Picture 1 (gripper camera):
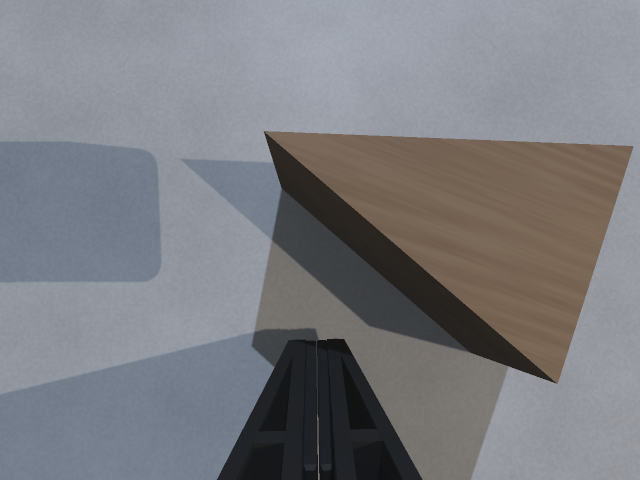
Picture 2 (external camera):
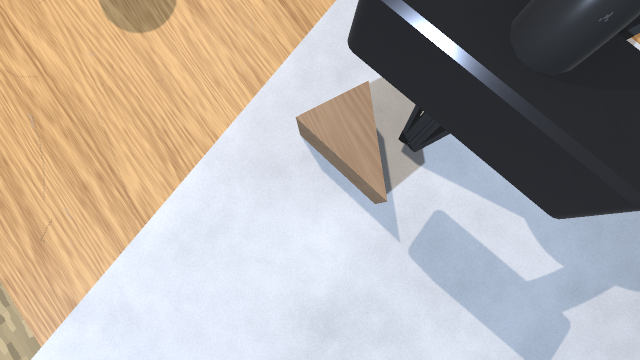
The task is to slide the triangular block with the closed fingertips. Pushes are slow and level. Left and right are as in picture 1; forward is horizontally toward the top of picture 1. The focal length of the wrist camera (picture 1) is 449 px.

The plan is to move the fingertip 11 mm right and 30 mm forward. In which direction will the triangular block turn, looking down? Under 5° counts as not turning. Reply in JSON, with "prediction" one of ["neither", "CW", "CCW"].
{"prediction": "CW"}

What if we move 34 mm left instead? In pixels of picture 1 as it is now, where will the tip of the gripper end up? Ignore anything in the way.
[145, 371]

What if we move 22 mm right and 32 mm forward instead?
[420, 214]
